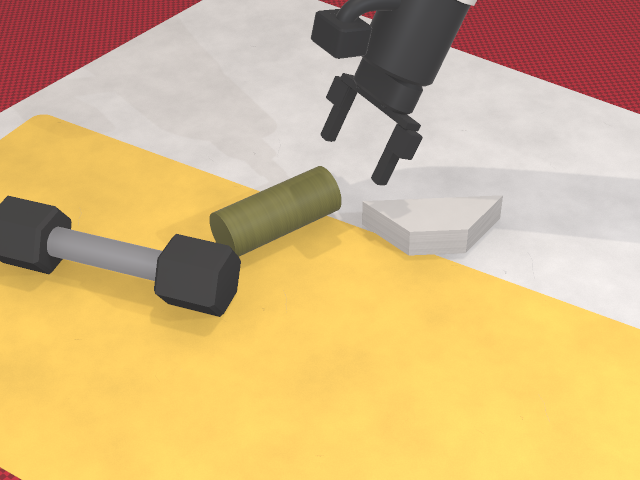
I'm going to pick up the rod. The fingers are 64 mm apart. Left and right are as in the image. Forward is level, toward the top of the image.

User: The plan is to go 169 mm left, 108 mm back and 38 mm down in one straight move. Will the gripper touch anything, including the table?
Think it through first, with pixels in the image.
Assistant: Path of the gripper's tip: [351, 160] to [136, 288]
Height above the table: 47 mm to 9 mm
After 126 mm, a finger hits the dumbbell at [238, 257].
Answer: Yes.
